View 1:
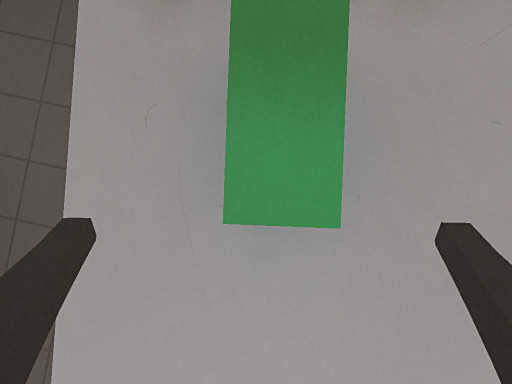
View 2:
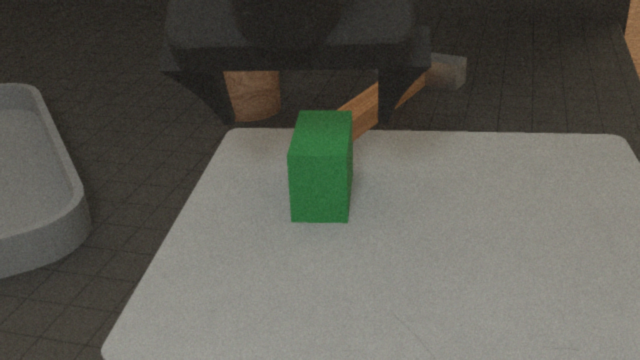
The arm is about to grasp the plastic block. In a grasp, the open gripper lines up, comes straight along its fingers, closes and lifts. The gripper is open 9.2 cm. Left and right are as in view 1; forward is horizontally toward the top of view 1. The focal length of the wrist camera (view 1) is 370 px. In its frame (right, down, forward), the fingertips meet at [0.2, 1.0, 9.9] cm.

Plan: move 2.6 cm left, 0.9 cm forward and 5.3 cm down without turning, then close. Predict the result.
A finger hits the plastic block on the way in.

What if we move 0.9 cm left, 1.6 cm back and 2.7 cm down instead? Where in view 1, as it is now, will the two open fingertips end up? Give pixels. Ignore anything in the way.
[105, 266] and [374, 270]
